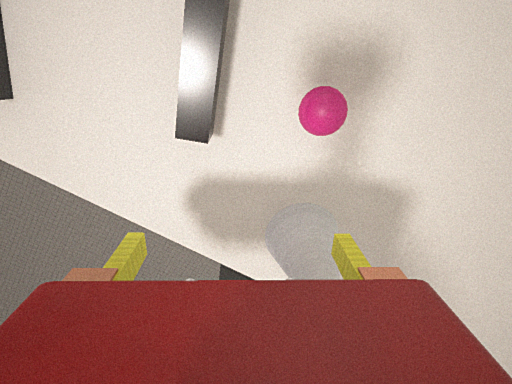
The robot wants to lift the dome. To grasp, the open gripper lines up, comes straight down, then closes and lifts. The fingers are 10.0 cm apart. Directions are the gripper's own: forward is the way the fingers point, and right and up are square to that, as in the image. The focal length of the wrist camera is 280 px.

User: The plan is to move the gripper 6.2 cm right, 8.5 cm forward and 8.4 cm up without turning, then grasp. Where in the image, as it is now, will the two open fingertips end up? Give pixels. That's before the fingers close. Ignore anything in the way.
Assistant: (259, 73) and (398, 77)

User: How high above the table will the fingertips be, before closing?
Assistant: 0.9 cm

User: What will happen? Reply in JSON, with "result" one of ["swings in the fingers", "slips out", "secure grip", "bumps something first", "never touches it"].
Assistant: {"result": "never touches it"}

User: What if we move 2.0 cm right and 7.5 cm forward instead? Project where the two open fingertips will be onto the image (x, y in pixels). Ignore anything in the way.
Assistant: (202, 189) and (329, 190)

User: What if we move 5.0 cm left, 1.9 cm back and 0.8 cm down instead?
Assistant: (27, 280) and (240, 279)

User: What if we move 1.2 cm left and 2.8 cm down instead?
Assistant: (131, 285) and (306, 284)

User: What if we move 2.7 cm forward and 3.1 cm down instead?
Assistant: (164, 260) and (314, 259)
